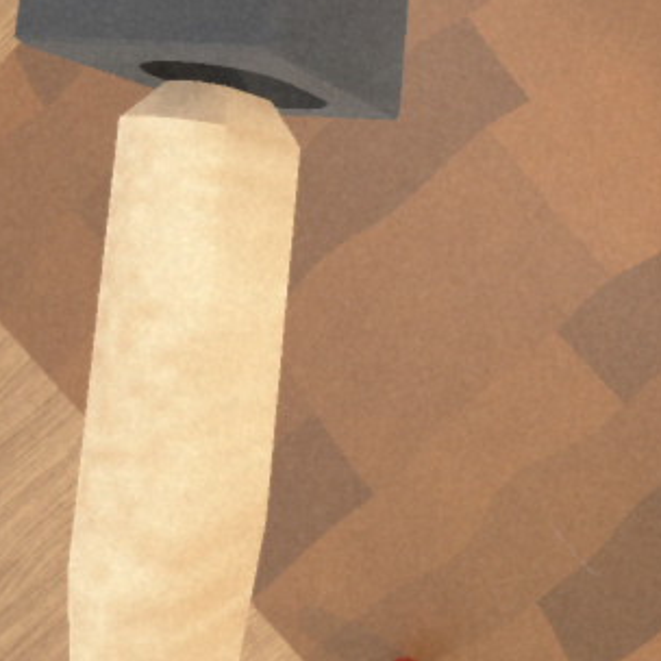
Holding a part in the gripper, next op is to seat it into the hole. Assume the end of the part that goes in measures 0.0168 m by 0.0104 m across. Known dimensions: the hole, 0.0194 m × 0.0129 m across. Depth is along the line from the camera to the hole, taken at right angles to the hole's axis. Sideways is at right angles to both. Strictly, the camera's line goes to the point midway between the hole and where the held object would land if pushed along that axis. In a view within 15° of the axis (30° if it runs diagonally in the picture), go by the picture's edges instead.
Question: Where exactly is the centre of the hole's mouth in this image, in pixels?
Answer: [242, 88]
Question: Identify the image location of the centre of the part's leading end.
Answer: [221, 93]
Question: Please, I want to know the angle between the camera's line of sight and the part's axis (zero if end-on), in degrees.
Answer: 80 deg
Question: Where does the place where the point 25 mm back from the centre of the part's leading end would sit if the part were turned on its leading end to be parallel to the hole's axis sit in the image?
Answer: [194, 355]
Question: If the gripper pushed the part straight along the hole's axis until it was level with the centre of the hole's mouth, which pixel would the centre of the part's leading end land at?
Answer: [222, 79]
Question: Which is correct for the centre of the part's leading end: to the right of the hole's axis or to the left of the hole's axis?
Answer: Left
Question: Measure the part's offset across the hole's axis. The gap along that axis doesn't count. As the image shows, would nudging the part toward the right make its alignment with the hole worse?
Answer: No
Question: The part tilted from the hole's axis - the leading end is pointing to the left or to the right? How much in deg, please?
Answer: 0 deg
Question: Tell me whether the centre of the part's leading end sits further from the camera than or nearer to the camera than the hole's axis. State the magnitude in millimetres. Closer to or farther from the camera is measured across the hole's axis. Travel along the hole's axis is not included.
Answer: Nearer, 2.8 mm
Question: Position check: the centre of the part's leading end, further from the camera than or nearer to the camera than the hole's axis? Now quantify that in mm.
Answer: Nearer, 2.8 mm
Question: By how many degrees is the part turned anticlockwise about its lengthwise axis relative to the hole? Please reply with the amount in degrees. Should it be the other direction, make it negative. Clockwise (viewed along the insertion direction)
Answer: 8
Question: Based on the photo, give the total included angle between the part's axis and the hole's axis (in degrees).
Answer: 0 deg
